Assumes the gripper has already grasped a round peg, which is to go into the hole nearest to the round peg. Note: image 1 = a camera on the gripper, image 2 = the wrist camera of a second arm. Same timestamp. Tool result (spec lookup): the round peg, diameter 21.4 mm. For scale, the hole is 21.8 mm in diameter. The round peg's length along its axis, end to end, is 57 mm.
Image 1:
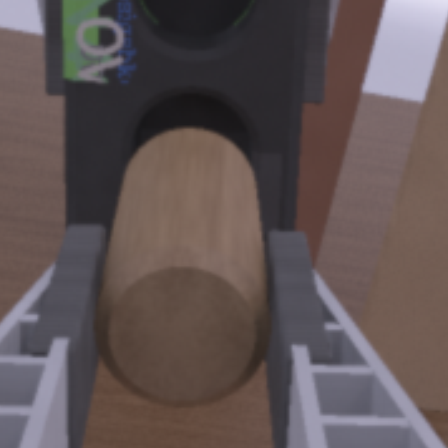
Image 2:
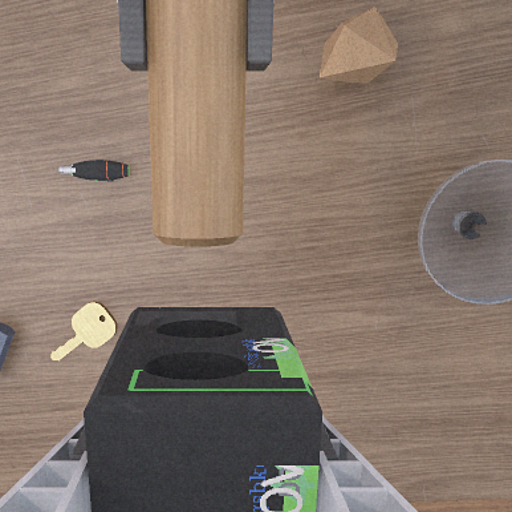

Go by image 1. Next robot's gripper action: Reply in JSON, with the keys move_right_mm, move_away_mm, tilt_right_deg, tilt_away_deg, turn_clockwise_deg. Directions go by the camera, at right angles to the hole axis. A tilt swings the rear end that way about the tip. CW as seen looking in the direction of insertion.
{"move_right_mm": 0.0, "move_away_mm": 0.0, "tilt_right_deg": 0, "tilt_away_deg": 0, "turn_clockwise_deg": 0}
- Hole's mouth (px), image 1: [191, 155]
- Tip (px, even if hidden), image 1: [189, 189]
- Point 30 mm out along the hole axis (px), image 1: [188, 208]
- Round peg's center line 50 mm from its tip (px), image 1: [183, 311]
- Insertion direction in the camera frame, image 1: [0.01, -0.34, 0.94]
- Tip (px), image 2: [198, 241]
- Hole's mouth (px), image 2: [198, 324]
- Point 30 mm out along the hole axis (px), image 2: [197, 198]
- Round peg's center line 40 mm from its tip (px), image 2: [196, 51]
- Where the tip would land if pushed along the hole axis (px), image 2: [198, 324]
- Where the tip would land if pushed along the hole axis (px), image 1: [191, 155]
